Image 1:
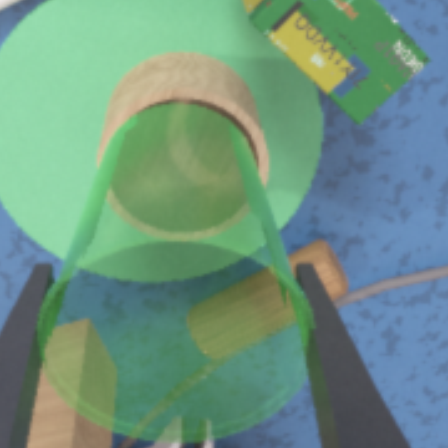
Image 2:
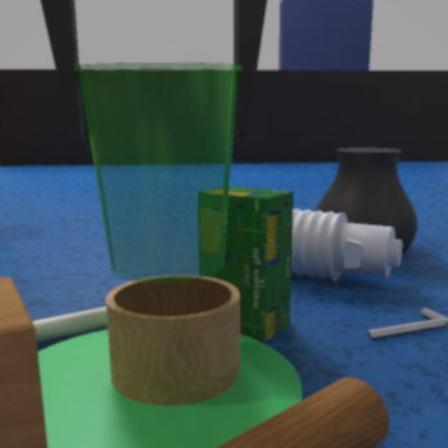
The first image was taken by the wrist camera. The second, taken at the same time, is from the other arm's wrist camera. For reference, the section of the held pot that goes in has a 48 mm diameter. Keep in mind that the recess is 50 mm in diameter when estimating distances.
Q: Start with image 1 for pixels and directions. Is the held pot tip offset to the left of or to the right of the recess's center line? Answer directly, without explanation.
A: Left
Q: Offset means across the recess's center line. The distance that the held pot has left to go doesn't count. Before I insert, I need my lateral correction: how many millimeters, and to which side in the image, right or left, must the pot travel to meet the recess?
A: 1.6 mm, right
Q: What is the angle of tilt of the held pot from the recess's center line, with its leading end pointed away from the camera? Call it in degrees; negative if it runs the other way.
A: -2
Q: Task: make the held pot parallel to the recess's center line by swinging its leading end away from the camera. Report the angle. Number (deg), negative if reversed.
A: 2
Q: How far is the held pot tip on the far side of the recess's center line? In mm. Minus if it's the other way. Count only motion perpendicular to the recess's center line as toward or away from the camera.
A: -4.7
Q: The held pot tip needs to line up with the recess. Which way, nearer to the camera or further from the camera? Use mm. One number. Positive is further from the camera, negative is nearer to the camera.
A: 4.7
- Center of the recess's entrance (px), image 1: [182, 168]
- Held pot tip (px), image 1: [177, 173]
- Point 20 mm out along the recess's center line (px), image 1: [183, 199]
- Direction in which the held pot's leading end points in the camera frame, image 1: [0.01, -0.58, 0.81]
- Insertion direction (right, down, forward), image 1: [0.00, -0.55, 0.83]
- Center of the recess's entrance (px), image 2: [173, 294]
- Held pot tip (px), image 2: [168, 264]
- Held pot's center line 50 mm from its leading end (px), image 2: [163, 145]
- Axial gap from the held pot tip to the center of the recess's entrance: 12.1 mm
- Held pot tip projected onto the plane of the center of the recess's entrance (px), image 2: [169, 291]
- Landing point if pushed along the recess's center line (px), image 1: [177, 156]
